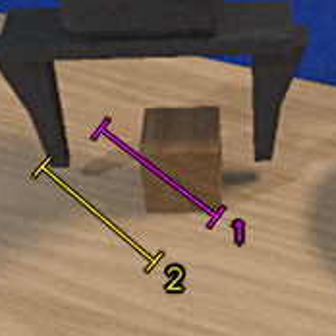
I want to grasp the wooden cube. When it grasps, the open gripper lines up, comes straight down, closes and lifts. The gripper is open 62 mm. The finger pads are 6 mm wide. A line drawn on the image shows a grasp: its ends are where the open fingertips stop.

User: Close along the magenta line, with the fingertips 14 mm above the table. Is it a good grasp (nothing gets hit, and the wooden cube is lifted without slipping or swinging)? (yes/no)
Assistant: no
